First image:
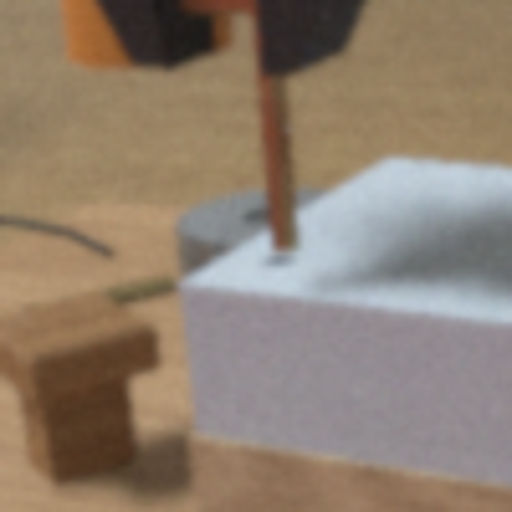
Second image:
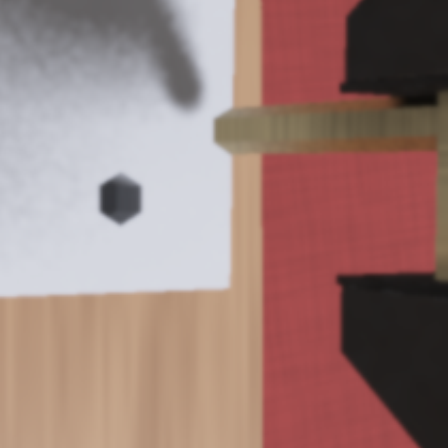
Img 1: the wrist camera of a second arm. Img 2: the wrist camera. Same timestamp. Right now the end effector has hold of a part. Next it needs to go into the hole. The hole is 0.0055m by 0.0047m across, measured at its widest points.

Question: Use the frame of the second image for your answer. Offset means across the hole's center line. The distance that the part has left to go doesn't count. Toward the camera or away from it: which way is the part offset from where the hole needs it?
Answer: Away
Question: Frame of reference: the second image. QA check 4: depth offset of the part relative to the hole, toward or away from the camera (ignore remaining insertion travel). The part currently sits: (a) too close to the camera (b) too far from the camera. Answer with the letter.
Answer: b
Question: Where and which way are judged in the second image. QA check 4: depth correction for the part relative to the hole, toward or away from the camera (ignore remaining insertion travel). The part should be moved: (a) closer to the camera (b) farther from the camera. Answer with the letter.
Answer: a
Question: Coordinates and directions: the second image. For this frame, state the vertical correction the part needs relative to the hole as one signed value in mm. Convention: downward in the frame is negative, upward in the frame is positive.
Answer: -7 mm
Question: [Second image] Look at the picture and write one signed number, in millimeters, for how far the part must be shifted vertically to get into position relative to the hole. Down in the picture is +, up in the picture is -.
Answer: +7 mm
